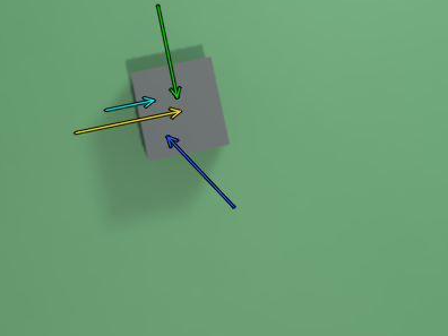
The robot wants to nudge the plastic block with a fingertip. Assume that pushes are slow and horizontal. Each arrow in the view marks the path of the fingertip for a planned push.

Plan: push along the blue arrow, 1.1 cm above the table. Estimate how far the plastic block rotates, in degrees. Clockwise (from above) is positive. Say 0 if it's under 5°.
20
